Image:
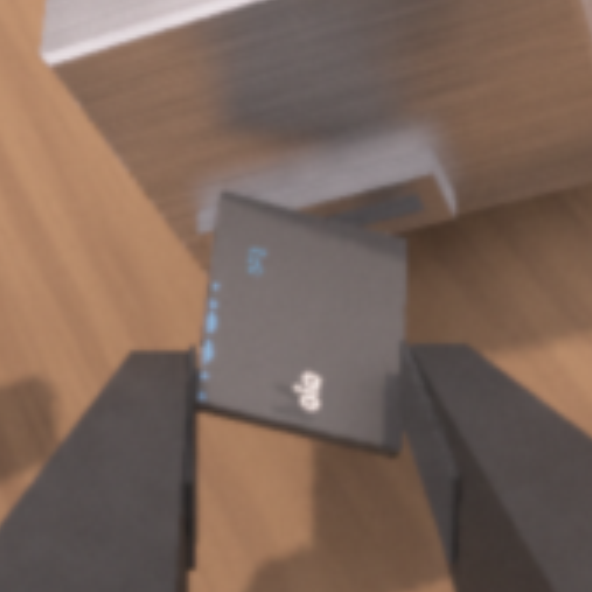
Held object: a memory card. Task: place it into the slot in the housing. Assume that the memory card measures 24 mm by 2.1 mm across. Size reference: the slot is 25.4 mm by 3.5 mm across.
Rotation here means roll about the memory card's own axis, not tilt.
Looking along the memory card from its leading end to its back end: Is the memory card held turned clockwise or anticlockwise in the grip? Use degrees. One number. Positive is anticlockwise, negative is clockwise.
17

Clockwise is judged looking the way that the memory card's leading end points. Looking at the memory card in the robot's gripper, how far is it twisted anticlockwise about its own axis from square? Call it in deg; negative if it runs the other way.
-17

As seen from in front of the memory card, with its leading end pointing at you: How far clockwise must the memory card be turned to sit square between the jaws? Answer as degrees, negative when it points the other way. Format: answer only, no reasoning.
17
